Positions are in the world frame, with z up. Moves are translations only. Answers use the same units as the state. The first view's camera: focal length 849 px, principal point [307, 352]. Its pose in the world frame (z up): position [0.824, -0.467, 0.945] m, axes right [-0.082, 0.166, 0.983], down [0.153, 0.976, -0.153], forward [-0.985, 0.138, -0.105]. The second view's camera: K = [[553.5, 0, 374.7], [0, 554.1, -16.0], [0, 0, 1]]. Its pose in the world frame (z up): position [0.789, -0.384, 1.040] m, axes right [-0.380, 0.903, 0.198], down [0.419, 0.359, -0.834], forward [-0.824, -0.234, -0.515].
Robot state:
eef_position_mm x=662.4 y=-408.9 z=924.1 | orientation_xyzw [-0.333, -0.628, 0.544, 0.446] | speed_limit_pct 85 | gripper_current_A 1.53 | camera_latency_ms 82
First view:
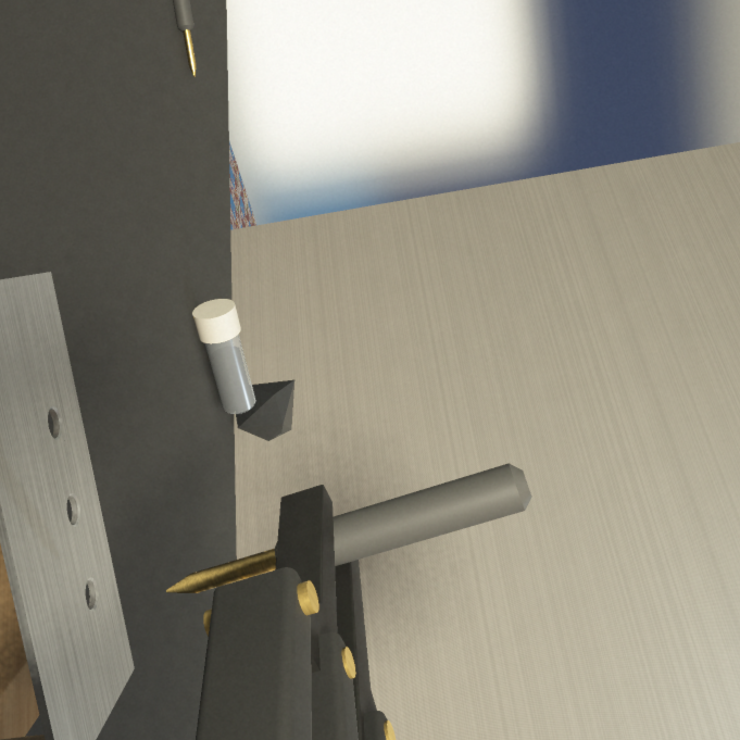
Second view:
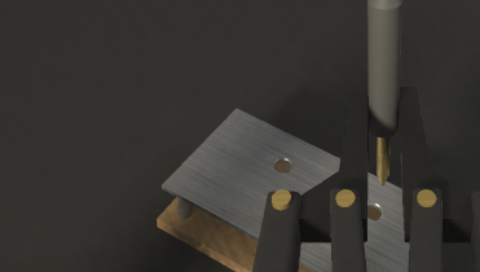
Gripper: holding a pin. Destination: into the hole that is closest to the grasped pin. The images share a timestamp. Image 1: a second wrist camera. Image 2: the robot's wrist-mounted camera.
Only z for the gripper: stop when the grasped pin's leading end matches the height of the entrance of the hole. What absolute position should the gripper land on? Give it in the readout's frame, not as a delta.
x=662.4 y=-408.9 z=907.7
